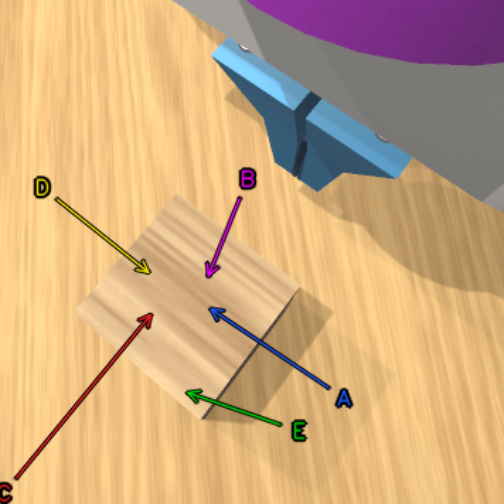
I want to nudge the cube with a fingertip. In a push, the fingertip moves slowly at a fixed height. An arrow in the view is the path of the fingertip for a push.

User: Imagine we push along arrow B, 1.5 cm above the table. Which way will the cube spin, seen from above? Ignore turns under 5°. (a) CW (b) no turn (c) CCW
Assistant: b
